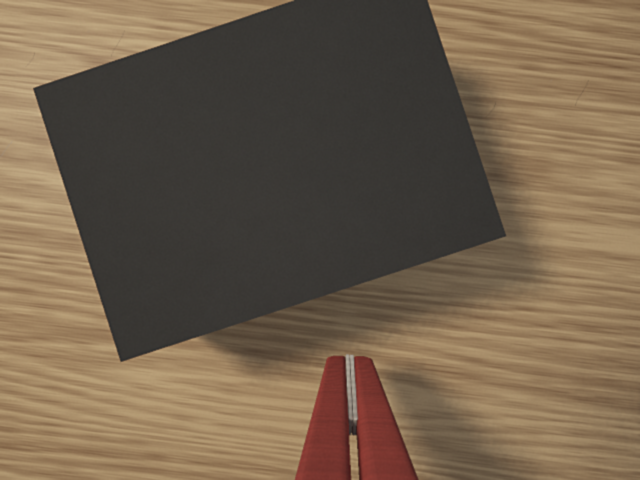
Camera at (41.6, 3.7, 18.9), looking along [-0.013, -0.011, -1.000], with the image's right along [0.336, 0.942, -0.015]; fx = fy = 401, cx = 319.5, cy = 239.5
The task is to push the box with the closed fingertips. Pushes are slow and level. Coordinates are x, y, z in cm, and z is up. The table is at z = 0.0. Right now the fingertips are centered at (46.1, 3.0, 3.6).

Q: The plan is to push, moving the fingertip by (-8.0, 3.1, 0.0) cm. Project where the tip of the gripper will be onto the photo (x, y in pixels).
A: (354, 136)

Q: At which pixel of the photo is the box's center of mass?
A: (277, 175)

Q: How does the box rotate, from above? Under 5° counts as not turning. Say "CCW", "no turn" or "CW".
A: CCW
